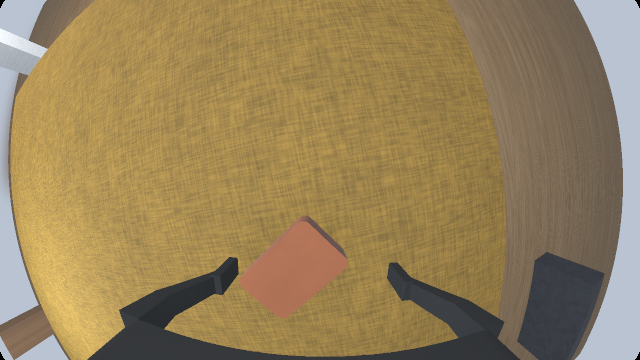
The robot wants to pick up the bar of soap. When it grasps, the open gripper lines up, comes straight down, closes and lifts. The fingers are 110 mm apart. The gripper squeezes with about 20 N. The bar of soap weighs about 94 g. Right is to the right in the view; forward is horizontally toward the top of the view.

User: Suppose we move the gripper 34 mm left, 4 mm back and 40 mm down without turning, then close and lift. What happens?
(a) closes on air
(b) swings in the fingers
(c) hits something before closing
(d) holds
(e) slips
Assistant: c

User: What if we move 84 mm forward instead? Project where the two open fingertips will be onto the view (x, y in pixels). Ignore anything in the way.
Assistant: (233, 150) and (392, 156)

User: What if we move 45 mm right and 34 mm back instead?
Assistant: (300, 307) and (433, 300)

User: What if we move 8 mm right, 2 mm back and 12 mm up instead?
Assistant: (243, 276) and (402, 279)

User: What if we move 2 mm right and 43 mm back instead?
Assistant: (247, 313) and (384, 316)
